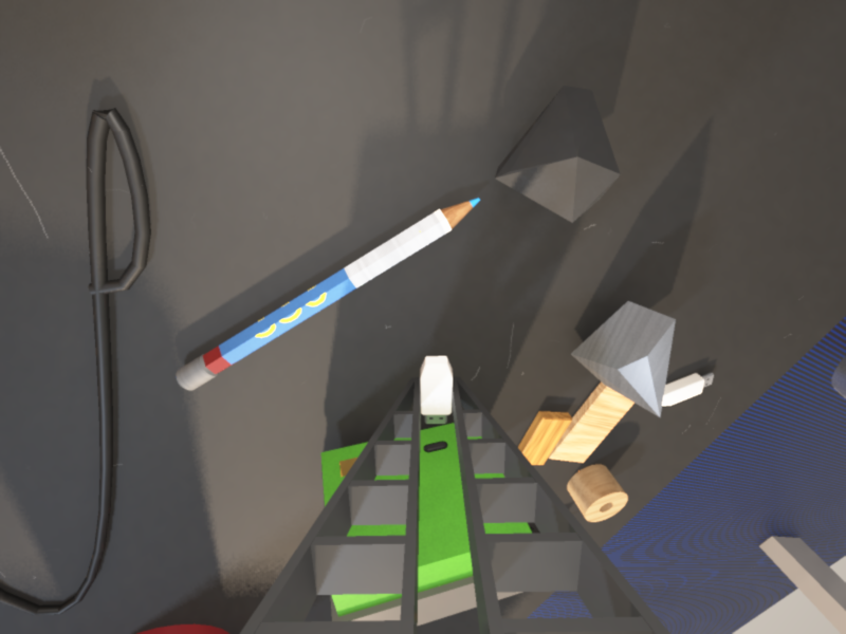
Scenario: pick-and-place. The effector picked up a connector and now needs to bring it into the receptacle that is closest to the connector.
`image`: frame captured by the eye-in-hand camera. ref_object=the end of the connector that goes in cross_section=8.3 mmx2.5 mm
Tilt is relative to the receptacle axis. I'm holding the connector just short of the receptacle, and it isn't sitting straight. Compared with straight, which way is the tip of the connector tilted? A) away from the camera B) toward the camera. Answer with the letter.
A
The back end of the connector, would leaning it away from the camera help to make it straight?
Yes
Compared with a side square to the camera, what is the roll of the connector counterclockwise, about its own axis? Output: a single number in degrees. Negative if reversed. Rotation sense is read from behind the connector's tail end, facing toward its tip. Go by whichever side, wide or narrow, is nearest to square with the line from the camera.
2.1
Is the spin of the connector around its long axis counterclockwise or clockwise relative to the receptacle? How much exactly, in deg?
Clockwise, 14.6 degrees
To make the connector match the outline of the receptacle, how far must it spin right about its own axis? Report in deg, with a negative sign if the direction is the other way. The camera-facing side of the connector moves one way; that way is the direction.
14.6
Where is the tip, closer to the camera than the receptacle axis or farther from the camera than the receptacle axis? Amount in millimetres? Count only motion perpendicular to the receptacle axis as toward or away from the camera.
Closer, 1.1 mm
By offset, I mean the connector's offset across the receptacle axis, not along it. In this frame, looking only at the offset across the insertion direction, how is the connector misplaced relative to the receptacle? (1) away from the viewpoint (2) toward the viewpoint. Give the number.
2
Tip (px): (435, 421)
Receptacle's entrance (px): (435, 446)
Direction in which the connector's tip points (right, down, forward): [0.01, 0.80, 0.60]
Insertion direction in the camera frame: [0.02, 0.83, 0.55]
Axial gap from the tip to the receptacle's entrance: 15.5 mm
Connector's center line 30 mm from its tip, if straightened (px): (435, 358)
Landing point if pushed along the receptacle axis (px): (436, 448)
